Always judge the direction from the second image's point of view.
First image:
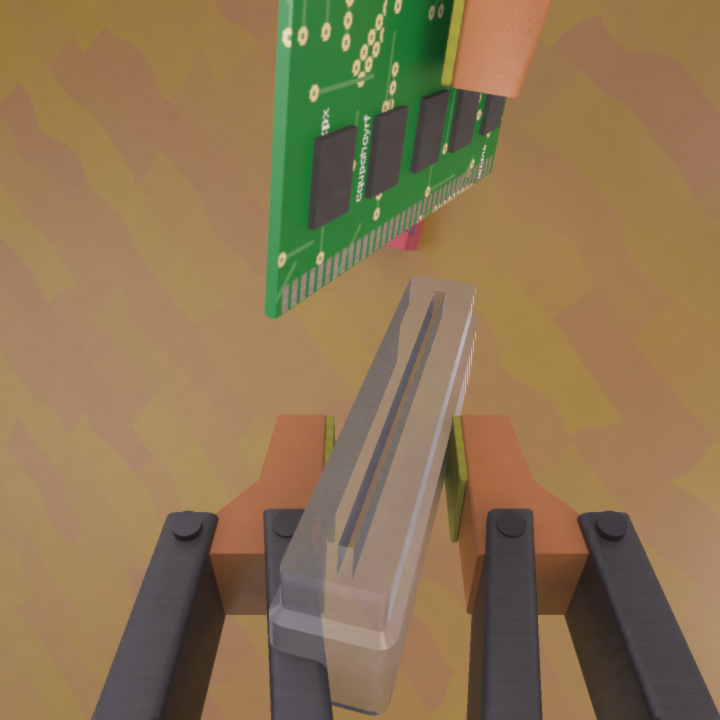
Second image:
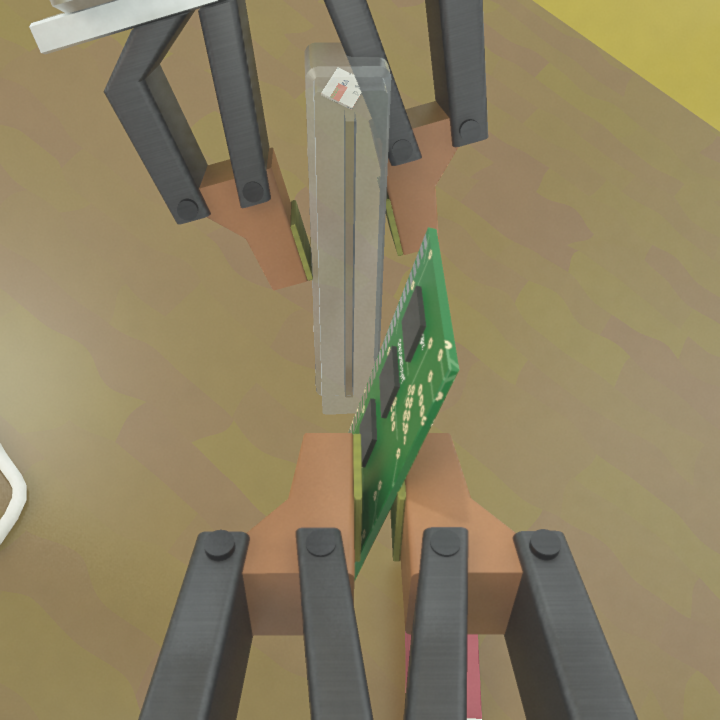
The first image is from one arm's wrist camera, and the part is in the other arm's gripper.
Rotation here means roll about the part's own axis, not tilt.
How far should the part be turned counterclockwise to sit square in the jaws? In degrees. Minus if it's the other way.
15
